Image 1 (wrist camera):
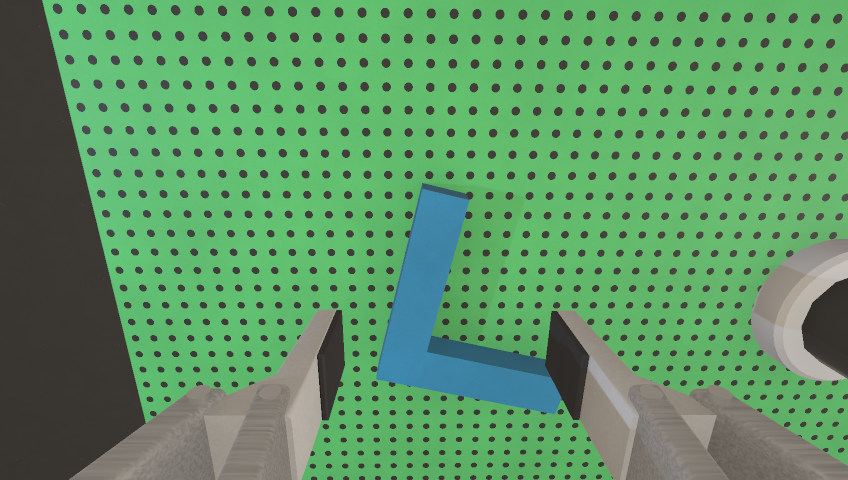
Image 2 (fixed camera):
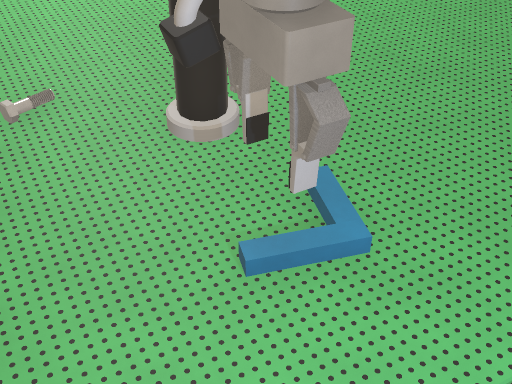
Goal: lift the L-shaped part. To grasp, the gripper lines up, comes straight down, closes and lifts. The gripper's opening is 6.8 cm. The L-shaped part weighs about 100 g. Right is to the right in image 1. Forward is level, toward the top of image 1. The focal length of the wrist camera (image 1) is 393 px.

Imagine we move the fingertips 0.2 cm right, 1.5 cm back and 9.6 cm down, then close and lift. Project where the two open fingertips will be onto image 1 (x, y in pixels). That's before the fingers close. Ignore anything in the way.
(379, 271) and (496, 272)

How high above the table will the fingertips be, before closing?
1.5 cm

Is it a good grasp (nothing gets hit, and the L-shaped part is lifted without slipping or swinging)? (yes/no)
yes

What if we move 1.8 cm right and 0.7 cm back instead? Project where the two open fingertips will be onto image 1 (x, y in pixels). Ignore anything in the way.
(397, 355) and (597, 355)

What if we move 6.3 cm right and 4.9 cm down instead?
(501, 279) and (650, 279)

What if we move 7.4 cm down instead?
(369, 260) and (502, 261)

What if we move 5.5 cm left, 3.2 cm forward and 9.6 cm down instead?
(269, 190) and (396, 192)

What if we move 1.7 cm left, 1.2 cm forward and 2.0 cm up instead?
(264, 338) and (513, 339)

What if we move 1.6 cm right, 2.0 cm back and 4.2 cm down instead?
(399, 326) and (550, 326)

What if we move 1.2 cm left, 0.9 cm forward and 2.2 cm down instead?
(322, 284) and (501, 285)
